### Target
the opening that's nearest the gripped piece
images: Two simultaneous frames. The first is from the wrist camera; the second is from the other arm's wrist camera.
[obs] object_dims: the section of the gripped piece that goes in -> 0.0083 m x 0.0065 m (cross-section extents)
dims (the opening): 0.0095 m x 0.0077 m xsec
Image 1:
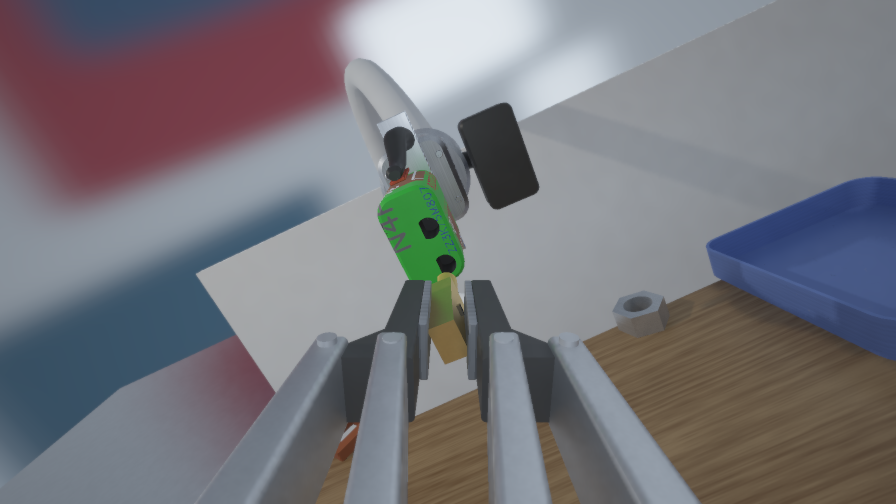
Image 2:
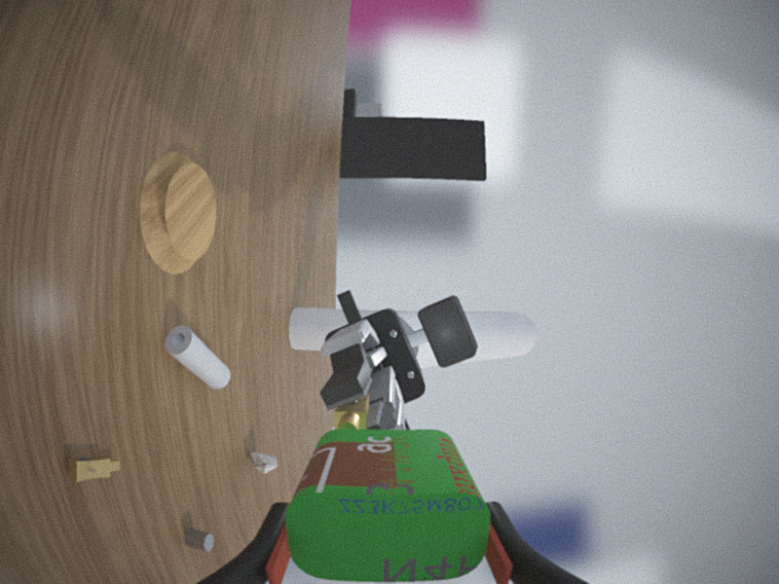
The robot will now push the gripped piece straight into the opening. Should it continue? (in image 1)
Yes. It's lined up and straight, so guide it straight in.

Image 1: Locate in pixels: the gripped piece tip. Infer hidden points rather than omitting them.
(446, 281)

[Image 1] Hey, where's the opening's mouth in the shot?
(445, 264)

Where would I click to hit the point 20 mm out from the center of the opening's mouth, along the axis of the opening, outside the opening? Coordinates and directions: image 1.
(446, 283)

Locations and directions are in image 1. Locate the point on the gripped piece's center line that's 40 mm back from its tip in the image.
(448, 336)

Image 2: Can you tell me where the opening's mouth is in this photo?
(342, 451)

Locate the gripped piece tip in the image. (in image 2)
(347, 432)

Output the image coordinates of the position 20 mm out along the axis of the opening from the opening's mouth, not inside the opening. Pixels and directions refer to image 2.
(347, 430)

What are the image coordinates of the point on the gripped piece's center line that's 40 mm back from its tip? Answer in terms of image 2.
(355, 403)

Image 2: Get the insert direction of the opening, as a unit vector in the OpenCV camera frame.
[0.02, -0.04, -1.00]

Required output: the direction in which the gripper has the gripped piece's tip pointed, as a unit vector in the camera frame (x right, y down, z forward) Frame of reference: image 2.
[0.02, -0.04, -1.00]

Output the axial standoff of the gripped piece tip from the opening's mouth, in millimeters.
17.8 mm

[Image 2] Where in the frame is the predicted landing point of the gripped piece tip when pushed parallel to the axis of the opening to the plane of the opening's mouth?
(342, 451)

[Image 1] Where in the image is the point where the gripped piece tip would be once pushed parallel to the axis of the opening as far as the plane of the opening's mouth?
(445, 264)
